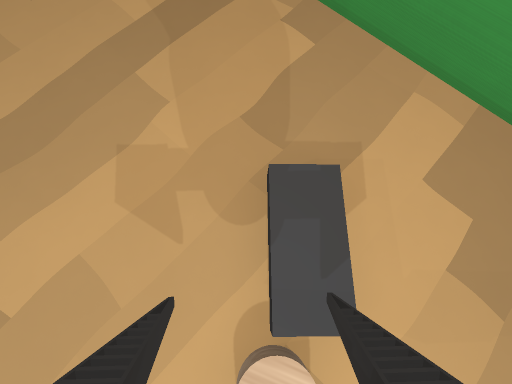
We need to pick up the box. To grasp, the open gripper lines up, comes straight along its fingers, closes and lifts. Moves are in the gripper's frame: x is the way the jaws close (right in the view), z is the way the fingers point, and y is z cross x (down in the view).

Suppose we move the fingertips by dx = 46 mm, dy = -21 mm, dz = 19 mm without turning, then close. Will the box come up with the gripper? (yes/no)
no

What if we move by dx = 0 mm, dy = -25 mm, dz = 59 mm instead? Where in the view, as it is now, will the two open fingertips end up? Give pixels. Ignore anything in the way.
(191, 234) and (308, 232)

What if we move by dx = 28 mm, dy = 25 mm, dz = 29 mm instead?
(222, 306) and (349, 302)

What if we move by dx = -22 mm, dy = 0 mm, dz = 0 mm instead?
(141, 302) and (294, 298)

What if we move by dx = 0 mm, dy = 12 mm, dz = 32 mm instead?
(186, 289) and (314, 286)

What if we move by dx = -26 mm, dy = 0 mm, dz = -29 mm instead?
(112, 334) and (295, 329)
